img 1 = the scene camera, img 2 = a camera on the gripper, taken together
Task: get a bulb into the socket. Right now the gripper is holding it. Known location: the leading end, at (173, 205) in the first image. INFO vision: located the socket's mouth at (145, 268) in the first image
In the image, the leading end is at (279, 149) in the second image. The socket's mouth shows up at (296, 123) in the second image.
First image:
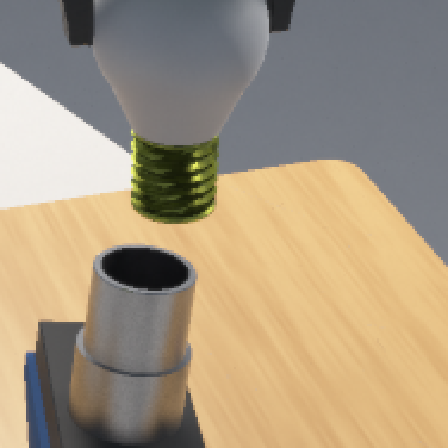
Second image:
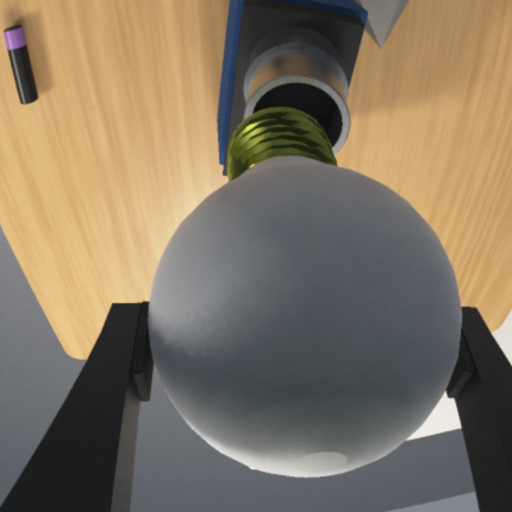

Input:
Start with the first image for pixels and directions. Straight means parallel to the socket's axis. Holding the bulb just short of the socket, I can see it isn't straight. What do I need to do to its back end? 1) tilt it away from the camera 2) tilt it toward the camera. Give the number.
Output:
1

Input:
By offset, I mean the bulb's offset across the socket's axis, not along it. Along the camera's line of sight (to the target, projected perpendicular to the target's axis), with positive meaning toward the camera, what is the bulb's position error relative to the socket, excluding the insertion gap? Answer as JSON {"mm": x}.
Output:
{"mm": 1}

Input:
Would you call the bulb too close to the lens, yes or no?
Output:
Yes

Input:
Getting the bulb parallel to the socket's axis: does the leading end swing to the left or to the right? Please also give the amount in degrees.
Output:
5° left

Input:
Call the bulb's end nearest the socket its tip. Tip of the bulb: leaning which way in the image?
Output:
Right

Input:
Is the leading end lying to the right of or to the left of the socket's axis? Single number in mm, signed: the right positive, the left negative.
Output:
6

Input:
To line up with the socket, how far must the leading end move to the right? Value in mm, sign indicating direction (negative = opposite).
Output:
-6
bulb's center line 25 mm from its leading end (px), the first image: (176, 129)
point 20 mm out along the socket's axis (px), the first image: (153, 209)
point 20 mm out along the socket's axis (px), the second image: (297, 156)
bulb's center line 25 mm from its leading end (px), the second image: (288, 206)
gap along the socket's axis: 23 mm
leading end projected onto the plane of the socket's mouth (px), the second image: (280, 113)
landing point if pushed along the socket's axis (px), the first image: (163, 272)

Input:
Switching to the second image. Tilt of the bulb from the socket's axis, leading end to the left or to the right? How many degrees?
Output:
6° left

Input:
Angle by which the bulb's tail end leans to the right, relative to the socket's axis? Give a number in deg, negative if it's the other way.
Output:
6
